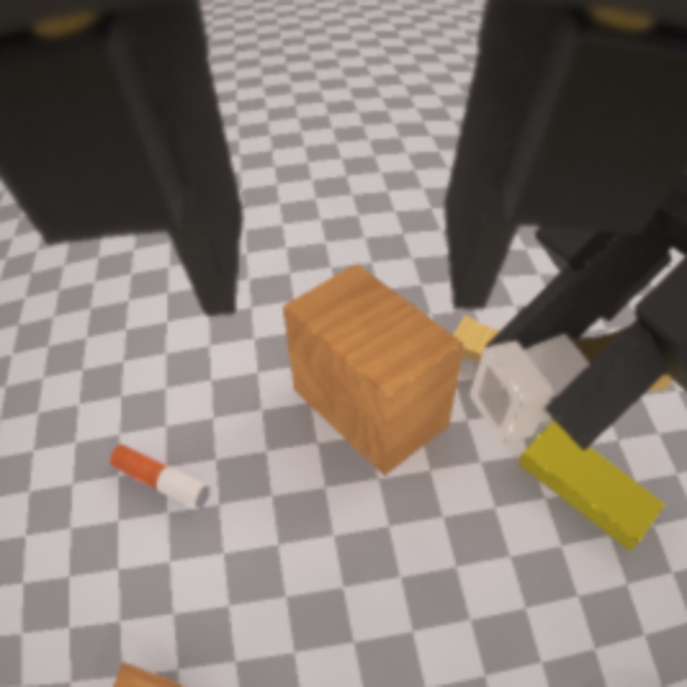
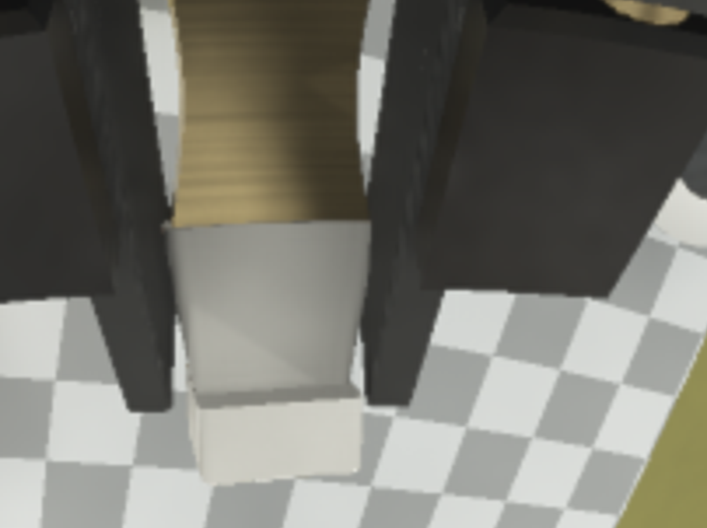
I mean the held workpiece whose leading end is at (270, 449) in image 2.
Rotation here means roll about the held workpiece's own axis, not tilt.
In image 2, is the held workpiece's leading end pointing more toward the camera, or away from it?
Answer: away

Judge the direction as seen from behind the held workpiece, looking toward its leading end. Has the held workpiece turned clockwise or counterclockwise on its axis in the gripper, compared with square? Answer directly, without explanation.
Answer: counterclockwise

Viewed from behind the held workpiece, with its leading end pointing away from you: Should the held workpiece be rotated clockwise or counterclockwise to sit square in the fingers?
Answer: clockwise
